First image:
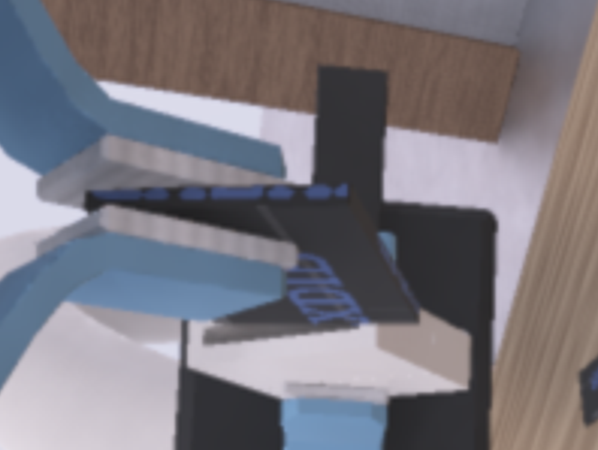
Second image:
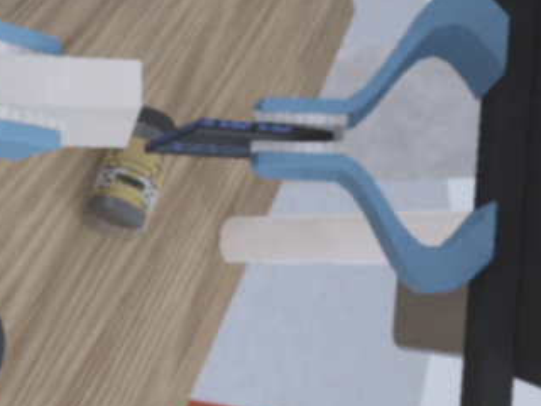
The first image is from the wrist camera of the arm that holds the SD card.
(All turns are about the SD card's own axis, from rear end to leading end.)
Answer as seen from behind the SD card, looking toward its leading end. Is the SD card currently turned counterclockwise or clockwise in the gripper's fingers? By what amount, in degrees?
2.3° clockwise
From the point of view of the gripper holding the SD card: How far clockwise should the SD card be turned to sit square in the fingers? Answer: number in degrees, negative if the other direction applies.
-2.3
